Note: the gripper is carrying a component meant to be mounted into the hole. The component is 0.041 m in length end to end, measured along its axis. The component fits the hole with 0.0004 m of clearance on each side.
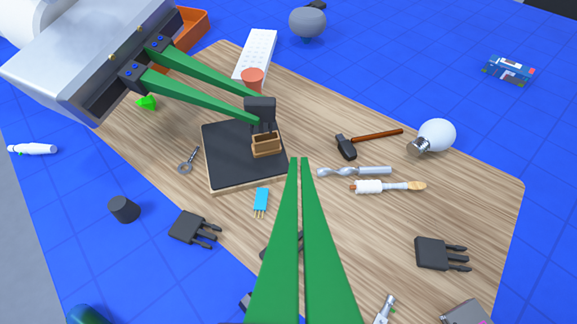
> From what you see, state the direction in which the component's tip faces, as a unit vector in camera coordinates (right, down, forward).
[-0.07, 0.48, 0.87]
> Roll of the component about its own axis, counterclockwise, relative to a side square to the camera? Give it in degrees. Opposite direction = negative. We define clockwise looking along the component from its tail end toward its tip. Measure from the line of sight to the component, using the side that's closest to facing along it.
-3.6
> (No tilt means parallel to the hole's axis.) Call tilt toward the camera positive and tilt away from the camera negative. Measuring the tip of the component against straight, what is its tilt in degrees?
+3.7°
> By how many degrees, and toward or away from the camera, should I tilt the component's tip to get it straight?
3.7 degrees, away from the camera.
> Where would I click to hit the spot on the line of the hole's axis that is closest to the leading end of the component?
(265, 131)
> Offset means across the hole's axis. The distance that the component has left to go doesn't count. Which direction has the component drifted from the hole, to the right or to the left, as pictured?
It has drifted to the left.
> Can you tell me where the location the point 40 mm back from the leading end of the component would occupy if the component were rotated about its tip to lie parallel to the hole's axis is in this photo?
(259, 103)
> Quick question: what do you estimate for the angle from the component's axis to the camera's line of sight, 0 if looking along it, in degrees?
35.0°
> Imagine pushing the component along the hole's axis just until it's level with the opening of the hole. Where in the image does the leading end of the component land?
(261, 136)
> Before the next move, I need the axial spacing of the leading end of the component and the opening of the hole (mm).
9.3 mm
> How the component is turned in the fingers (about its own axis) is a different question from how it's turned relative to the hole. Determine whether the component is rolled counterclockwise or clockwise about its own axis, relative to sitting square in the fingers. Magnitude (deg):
counterclockwise, 25.8°
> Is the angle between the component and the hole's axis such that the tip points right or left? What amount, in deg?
left, 0.8°
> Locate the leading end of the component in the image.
(261, 130)
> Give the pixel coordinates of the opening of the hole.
(266, 137)
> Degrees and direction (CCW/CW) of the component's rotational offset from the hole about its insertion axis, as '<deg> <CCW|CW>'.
14.3 CW
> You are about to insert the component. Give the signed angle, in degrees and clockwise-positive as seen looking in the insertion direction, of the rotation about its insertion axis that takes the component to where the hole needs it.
-14.3°
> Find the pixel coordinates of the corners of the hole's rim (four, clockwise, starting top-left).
(253, 136), (276, 131), (278, 137), (255, 142)
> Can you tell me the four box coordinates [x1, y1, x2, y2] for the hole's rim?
[253, 131, 278, 142]
